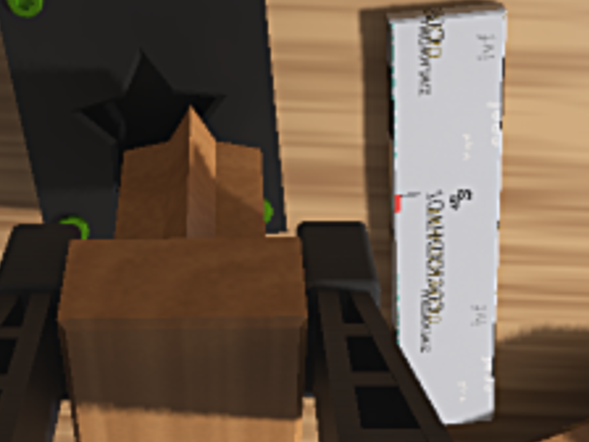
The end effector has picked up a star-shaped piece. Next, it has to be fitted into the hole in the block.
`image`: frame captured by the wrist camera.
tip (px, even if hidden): (193, 166)
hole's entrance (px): (151, 127)
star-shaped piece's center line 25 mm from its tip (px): (190, 255)
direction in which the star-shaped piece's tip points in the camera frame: [0.00, -0.65, 0.76]
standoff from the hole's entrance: 11 mm
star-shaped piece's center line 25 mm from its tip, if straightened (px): (188, 232)
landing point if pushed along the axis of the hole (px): (194, 143)

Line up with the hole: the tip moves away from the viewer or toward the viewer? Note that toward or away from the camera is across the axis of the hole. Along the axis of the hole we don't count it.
toward

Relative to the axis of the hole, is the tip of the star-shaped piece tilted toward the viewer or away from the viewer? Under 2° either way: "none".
toward

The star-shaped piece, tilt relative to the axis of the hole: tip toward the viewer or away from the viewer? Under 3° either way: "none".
toward

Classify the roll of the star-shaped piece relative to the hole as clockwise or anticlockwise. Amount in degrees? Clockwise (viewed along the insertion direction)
5.8° clockwise

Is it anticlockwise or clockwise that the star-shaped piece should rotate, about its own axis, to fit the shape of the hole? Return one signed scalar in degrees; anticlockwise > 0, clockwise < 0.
+5.8

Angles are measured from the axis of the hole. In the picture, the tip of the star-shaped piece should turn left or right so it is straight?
right
